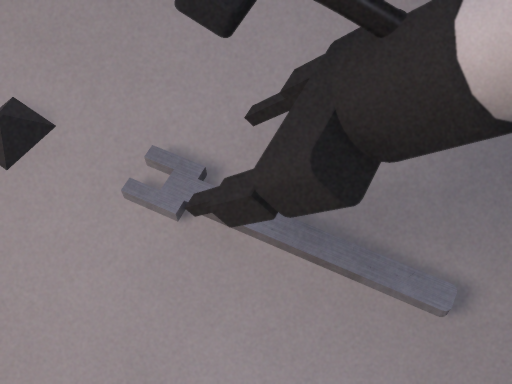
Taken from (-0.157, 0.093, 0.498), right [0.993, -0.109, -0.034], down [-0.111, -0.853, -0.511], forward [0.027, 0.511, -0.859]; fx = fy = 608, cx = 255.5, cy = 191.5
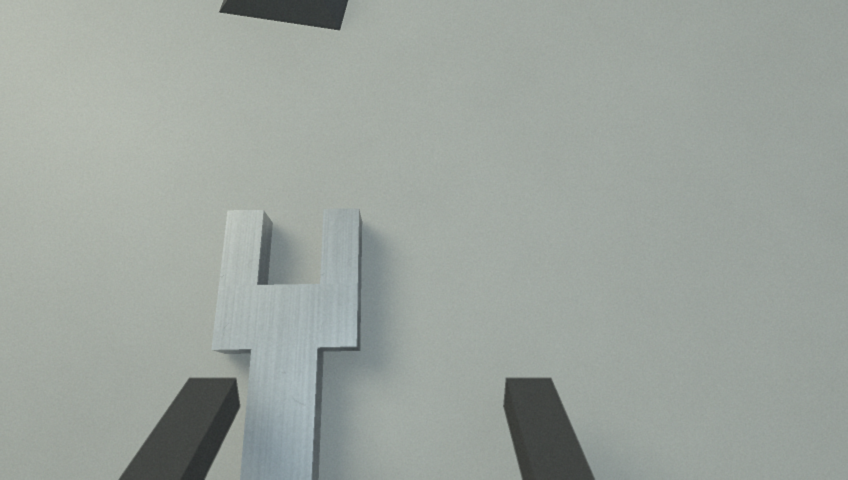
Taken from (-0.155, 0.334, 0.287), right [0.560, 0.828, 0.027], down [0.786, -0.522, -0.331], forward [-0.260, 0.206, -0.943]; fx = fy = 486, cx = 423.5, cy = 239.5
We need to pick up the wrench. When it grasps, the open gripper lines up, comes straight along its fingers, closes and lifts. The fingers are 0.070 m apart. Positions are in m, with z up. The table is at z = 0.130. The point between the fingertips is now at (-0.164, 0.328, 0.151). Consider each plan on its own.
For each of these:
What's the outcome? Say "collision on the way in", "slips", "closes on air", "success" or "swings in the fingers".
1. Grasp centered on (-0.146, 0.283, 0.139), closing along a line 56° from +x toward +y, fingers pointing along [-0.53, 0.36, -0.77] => success
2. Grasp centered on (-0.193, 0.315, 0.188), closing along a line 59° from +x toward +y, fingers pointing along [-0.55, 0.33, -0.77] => closes on air
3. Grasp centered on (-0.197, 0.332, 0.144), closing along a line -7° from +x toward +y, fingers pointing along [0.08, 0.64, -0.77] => closes on air
